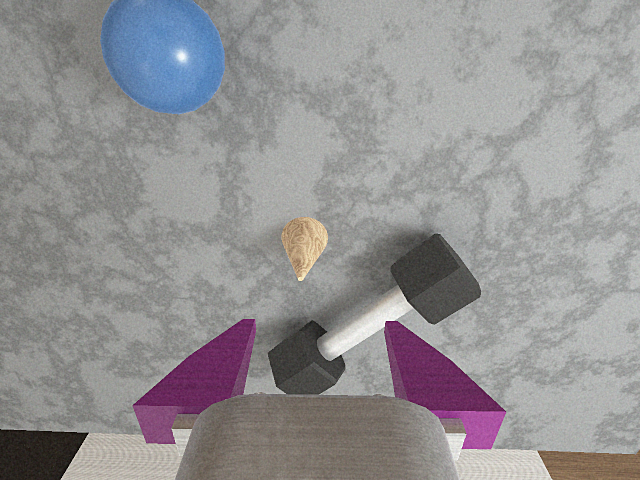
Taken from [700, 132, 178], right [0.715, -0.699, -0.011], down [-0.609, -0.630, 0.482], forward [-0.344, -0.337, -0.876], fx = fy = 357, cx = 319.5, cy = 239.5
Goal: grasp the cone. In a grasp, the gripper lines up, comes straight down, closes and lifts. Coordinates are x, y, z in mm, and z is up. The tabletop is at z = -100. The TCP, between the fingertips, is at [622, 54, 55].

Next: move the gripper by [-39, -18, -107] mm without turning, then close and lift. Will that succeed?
Yes

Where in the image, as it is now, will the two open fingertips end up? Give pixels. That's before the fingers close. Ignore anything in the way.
[263, 267] and [339, 268]
